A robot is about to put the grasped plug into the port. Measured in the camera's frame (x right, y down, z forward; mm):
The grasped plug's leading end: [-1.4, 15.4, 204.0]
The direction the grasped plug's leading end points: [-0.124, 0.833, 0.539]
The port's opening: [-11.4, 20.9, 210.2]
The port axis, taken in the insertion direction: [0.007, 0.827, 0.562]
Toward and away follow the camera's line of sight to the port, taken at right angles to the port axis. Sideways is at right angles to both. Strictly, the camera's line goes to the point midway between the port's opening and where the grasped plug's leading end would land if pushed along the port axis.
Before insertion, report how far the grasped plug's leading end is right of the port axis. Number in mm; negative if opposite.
+10.0
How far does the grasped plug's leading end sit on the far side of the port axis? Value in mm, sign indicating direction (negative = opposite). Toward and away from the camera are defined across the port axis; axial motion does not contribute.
-2.4
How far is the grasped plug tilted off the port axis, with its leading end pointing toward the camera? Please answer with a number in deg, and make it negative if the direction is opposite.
+1
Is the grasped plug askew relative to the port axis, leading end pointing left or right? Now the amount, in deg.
left, 8°
